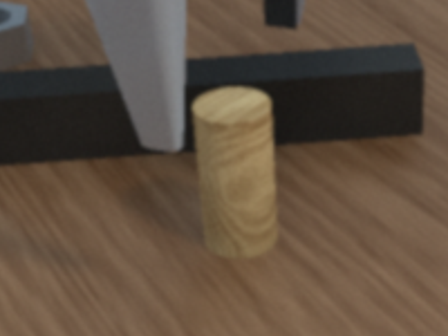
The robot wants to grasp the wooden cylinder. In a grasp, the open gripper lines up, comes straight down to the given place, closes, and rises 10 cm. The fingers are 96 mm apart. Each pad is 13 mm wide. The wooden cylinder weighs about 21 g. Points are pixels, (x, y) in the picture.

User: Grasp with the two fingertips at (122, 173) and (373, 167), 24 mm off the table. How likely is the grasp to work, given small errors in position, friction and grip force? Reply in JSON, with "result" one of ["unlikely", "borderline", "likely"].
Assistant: {"result": "likely"}
